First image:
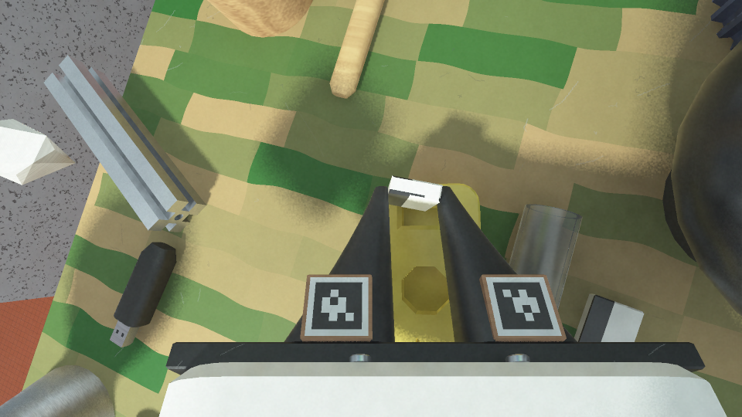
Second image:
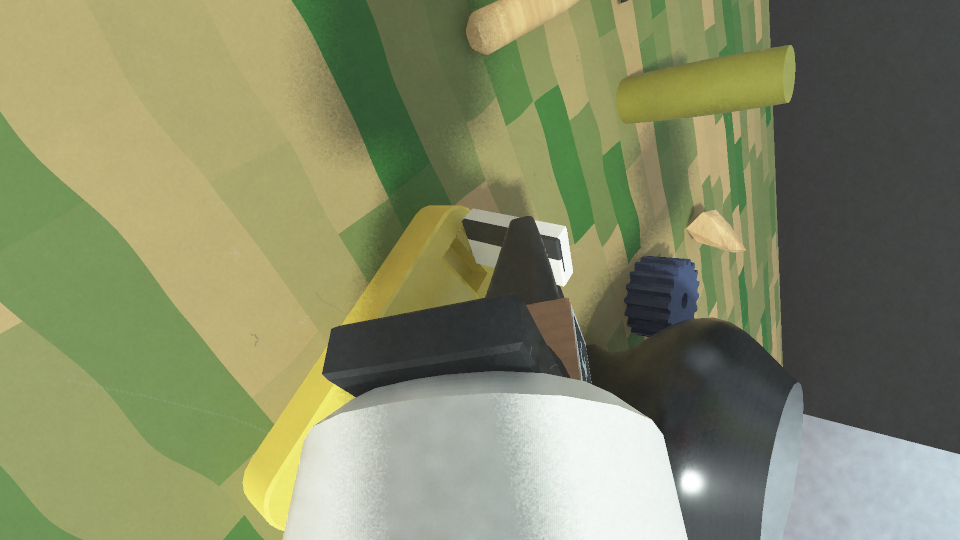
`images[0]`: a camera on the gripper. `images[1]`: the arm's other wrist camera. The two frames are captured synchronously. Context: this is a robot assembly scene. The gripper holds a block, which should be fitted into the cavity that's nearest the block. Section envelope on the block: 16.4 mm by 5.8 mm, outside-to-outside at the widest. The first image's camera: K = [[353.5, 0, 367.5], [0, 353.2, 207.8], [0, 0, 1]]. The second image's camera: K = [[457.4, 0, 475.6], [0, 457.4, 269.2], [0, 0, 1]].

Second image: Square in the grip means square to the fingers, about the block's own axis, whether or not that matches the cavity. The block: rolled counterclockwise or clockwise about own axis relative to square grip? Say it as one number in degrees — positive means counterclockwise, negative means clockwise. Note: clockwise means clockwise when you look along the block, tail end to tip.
-11
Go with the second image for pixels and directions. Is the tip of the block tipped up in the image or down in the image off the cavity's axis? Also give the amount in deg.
up, 7°
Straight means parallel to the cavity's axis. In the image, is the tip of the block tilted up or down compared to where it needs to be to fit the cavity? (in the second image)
up
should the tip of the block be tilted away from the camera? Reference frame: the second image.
yes
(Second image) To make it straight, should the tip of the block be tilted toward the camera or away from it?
The tip should be tilted 11° away from the camera.
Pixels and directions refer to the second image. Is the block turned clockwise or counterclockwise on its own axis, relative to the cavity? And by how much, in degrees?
clockwise, 11°
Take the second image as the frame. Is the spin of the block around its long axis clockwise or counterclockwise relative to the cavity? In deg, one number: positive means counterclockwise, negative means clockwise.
-11
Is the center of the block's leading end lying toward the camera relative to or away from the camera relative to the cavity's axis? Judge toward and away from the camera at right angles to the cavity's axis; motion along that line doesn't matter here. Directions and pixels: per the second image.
toward
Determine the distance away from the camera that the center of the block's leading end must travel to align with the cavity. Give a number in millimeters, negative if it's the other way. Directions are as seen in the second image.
2.3
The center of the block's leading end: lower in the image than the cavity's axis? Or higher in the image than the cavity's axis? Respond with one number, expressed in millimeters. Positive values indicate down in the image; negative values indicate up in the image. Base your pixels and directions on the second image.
-8.8
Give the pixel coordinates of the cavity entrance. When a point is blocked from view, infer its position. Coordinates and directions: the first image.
[423, 215]
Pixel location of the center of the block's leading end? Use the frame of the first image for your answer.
[406, 200]
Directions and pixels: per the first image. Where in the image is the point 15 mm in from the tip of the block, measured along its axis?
[410, 195]
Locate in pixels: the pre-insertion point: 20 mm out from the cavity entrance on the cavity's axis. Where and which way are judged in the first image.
[419, 210]
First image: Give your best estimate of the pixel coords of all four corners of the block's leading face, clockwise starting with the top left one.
[388, 191], [426, 198], [424, 209], [386, 202]
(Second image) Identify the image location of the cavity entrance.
[470, 266]
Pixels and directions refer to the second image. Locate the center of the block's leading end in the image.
[473, 236]
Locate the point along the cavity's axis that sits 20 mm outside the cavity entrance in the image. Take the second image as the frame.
[524, 273]
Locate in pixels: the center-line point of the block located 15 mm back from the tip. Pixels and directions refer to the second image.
[517, 246]
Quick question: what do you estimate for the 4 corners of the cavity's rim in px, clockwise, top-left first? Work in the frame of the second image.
[460, 236], [491, 273], [480, 293], [447, 257]
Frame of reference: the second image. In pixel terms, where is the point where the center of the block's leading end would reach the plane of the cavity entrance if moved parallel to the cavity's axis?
[468, 235]
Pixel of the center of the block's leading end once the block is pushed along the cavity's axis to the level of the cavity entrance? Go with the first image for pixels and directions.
[406, 201]
